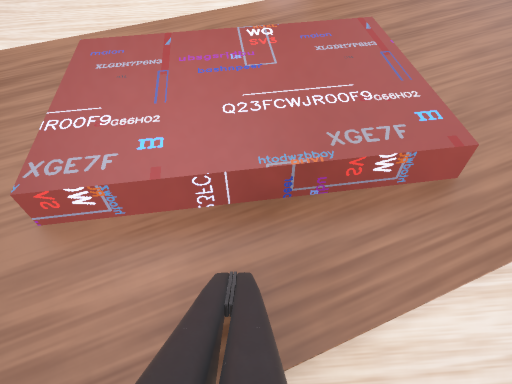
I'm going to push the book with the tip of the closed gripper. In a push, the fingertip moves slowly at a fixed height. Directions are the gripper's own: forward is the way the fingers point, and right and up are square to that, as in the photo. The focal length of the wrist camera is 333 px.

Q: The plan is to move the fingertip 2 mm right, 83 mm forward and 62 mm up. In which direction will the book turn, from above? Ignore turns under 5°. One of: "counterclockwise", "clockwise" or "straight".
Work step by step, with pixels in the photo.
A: The push goes from [233, 276] to [242, 106].
In the photo, it goes mostly up.
The center of mass is at [241, 98]. Projected to the push's height, it's at [241, 106].
The push's line passes through the center of mass.
Pushing up, through the center of mass, slides it with almost no turn.
Answer: straight

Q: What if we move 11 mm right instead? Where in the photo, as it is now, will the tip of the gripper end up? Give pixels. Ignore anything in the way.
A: [264, 276]
